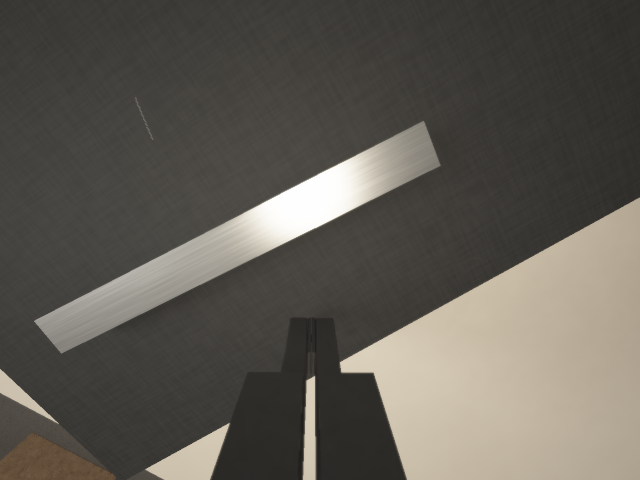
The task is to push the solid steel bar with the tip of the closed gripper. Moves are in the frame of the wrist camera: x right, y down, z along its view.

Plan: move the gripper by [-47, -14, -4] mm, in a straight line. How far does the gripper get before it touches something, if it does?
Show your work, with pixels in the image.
Path of the gripper's tip: [311, 326] to [223, 301]
Height above the table: 11 mm to 11 mm
Nothing is in the way.
Answer: All the way
